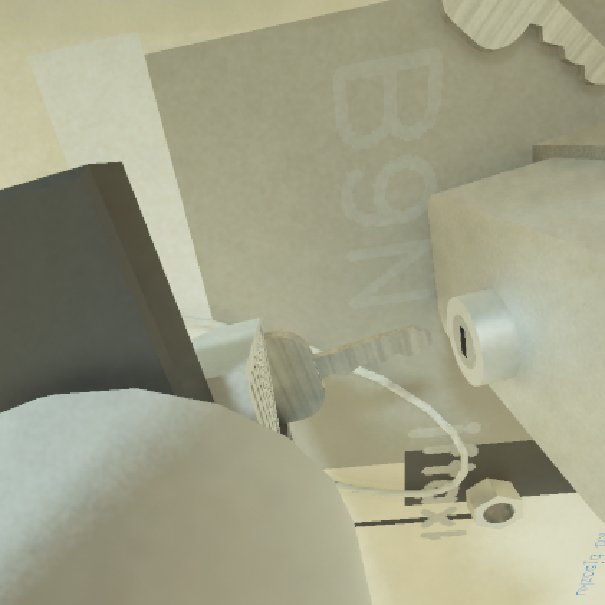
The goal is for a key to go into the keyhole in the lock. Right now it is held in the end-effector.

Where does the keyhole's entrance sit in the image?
(463,341)
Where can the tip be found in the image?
(430,336)
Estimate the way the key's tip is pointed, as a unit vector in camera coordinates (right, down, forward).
[0.93, -0.28, -0.25]
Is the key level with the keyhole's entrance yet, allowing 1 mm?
no
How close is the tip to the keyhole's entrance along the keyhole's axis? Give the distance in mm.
8 mm
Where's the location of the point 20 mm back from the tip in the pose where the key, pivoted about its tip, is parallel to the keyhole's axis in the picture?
(340,358)
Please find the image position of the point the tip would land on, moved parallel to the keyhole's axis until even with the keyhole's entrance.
(468,326)
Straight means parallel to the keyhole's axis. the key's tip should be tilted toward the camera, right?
no
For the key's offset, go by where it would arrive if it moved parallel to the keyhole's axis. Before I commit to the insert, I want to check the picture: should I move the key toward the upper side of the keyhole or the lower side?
Move it toward the lower side in the picture.
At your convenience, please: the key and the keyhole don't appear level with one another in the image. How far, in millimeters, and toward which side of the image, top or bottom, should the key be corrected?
Toward the bottom, 3 mm
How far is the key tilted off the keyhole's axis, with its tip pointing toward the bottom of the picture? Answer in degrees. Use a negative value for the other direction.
-2
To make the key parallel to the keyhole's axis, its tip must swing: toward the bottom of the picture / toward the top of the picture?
down
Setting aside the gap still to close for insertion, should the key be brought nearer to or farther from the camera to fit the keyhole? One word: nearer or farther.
farther
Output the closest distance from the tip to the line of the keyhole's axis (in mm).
7
